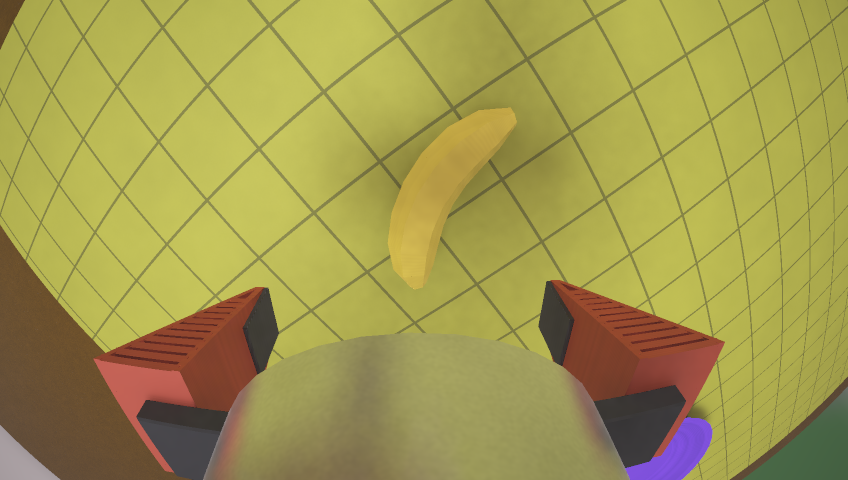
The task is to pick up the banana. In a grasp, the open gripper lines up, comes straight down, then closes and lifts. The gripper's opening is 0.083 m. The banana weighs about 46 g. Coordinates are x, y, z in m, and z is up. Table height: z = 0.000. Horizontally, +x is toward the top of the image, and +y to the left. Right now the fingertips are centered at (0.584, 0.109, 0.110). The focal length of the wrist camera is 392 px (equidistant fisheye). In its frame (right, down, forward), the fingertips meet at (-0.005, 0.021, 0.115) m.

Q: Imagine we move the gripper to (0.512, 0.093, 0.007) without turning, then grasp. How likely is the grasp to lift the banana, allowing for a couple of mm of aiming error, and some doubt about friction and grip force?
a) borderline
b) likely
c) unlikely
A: c

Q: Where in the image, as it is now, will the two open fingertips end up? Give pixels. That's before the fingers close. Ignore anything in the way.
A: (366, 310) and (498, 306)

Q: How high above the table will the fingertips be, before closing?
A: 0.007 m
